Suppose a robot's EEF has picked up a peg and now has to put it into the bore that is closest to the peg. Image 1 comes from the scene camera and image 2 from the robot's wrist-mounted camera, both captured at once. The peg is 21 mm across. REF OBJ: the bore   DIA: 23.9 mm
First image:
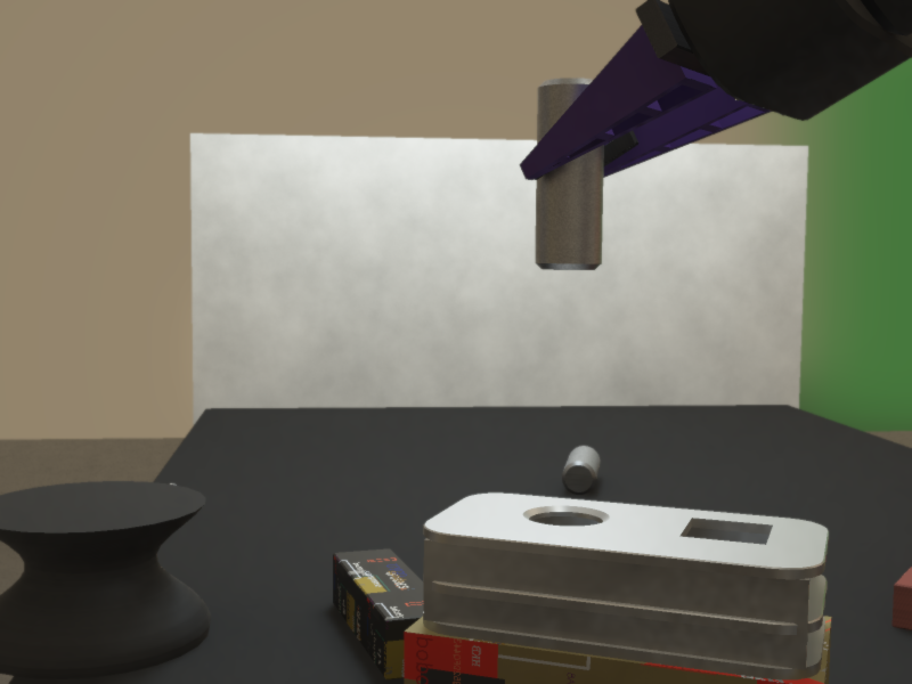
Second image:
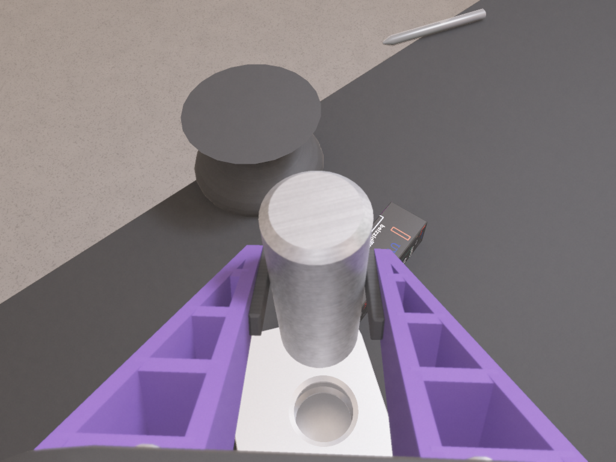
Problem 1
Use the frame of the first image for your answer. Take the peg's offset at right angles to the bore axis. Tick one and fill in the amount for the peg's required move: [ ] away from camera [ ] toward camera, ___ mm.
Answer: Away from camera, 0.8 mm
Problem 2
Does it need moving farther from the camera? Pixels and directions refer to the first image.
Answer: Yes.
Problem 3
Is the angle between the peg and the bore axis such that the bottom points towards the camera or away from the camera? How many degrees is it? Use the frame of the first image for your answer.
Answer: 0.3° away
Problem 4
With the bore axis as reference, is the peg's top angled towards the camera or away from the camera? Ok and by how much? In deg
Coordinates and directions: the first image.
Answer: 0.3° towards
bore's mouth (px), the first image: (566, 515)
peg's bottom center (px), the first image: (568, 269)
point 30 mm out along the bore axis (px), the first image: (567, 423)
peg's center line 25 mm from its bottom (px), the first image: (569, 189)
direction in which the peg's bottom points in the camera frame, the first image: [-0.01, 1.00, 0.09]
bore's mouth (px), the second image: (323, 409)
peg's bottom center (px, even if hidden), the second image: (319, 332)
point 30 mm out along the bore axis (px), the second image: (323, 387)
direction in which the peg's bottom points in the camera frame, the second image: [0.03, 0.55, 0.84]
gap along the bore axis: 79.1 mm
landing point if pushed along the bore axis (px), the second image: (320, 408)
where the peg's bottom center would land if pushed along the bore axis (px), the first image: (563, 516)
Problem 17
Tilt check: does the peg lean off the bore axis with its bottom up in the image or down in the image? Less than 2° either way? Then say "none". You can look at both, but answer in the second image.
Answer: none
